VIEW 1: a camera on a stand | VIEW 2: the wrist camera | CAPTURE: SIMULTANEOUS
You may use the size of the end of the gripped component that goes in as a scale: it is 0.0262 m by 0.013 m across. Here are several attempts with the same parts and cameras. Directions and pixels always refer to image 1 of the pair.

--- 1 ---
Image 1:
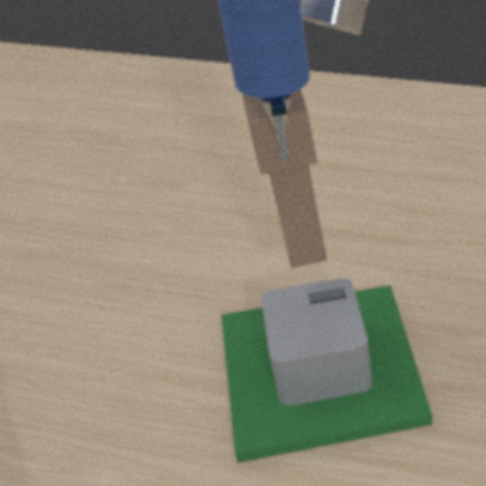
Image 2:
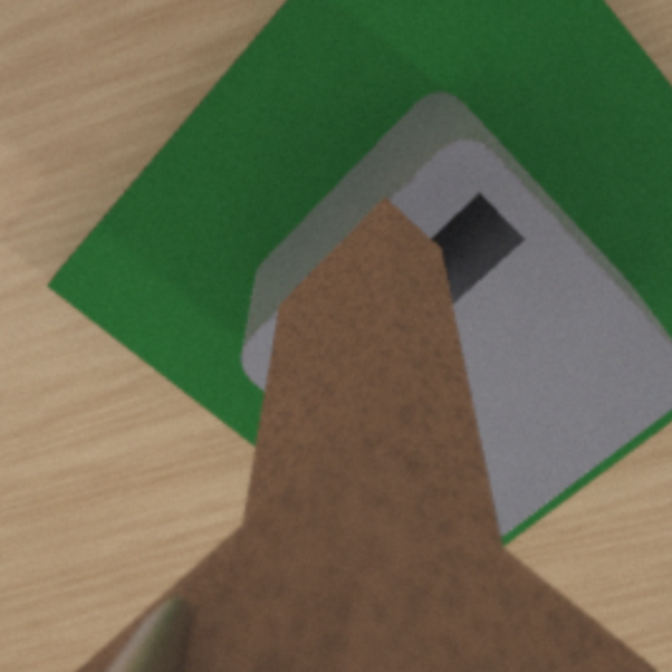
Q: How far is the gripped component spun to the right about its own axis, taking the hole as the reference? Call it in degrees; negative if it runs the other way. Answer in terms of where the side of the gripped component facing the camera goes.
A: 1.2
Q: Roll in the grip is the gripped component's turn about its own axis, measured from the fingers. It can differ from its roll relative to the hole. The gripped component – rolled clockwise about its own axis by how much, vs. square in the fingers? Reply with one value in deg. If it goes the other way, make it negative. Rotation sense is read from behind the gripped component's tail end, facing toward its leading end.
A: -1.2
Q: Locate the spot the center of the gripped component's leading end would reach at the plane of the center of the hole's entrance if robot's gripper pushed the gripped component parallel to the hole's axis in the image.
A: [311, 282]
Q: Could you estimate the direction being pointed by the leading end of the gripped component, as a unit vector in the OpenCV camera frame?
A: [0.08, 0.71, 0.70]

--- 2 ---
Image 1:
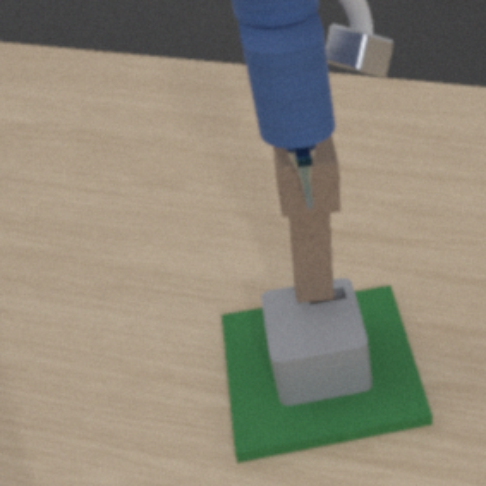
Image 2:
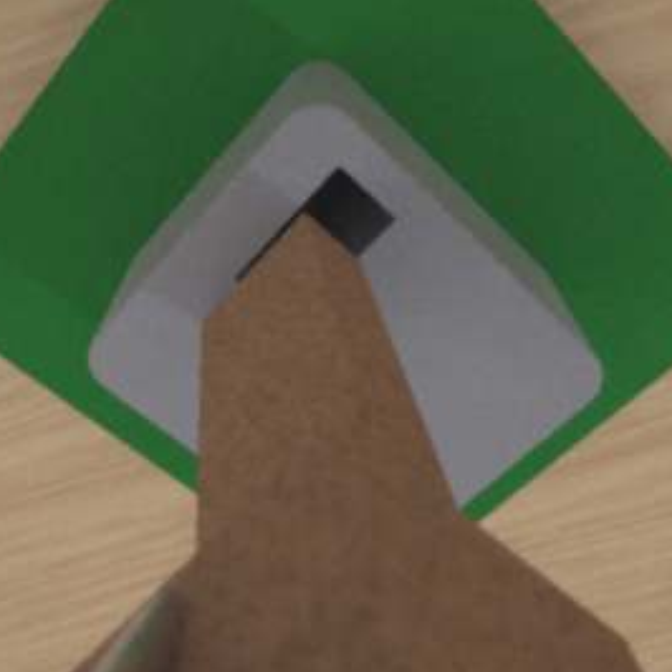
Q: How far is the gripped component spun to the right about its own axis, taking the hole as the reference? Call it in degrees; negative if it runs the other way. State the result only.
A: -0.9
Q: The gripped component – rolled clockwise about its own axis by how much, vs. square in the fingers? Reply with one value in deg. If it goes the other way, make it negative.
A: -0.1
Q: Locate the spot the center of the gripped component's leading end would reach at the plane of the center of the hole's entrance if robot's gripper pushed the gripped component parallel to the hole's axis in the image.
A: [314, 298]
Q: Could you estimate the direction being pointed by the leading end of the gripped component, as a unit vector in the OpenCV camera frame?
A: [-0.04, 0.68, 0.74]

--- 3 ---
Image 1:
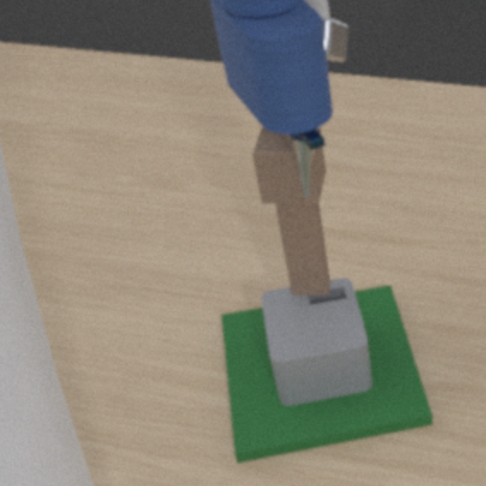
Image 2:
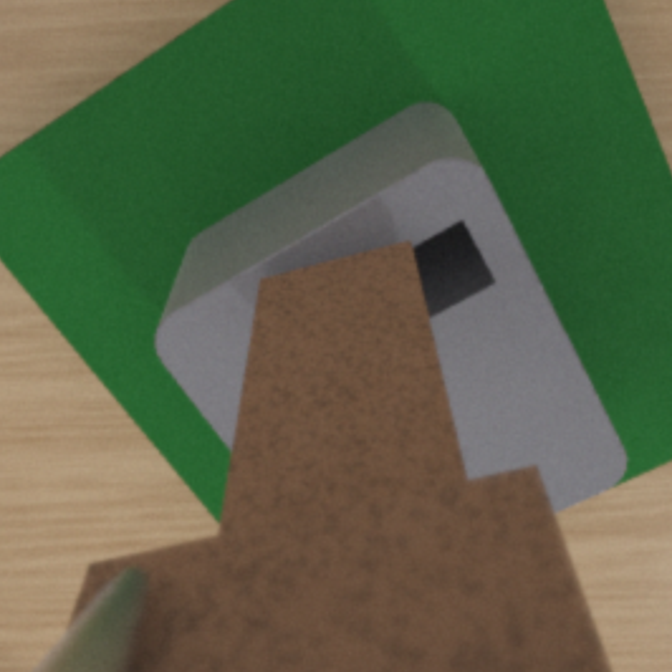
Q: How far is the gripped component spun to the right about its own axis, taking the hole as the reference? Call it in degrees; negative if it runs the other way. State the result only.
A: -15.6
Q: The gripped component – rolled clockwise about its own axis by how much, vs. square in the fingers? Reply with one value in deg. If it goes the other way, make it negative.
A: 31.1
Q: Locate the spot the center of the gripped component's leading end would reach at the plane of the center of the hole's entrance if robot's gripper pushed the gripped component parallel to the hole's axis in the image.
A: [311, 292]
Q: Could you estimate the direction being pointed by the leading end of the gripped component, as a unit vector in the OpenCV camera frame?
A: [0.04, 0.72, 0.69]
